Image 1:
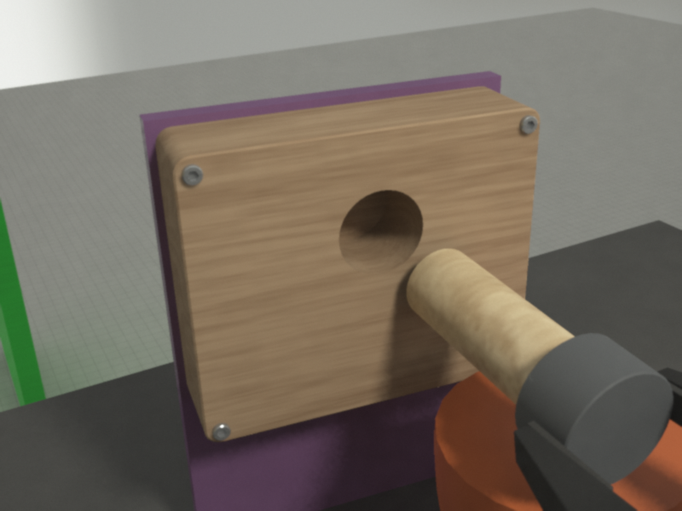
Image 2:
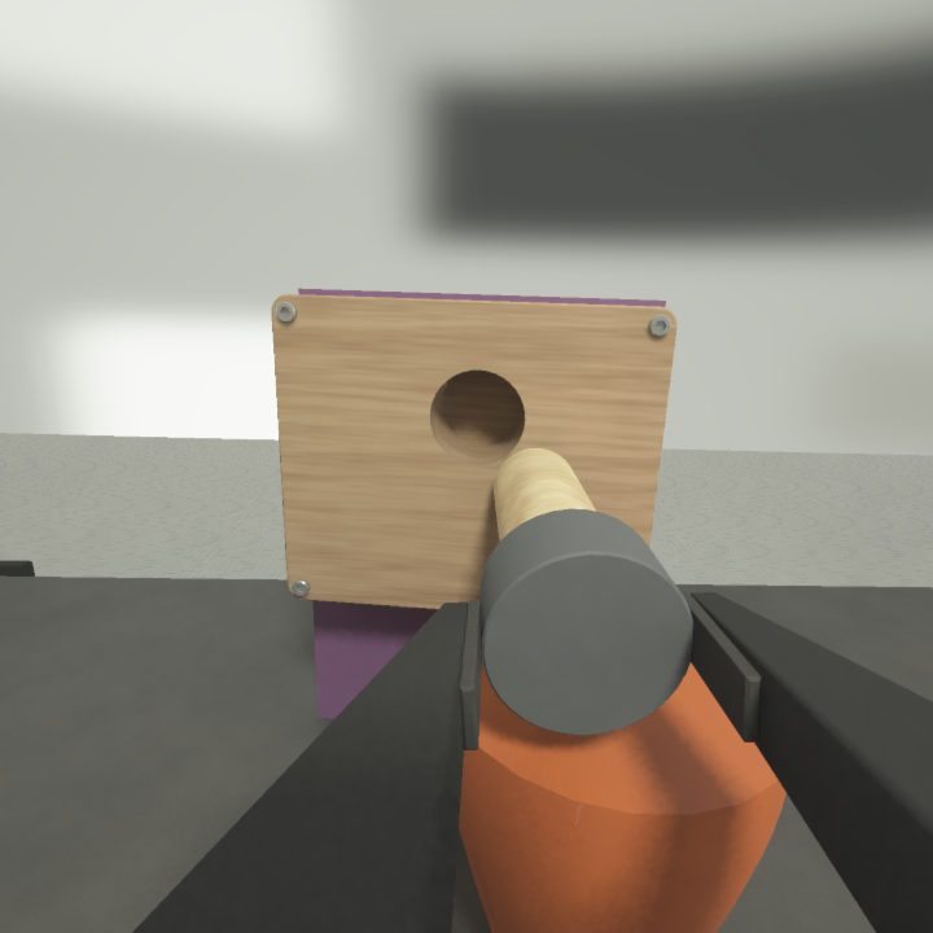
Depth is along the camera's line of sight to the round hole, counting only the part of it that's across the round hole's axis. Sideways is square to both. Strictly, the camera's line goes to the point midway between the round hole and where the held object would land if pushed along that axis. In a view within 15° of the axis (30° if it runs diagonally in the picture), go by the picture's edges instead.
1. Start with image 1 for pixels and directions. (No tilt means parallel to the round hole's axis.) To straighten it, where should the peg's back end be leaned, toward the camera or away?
It should be leaned toward the camera.
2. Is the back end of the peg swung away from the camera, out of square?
Yes
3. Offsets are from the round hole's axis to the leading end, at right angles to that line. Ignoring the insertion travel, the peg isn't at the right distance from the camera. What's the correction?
Bring it closer to the camera.
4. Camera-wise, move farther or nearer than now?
Nearer
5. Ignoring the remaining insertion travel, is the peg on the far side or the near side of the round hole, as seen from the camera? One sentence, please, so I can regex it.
It is on the far side.
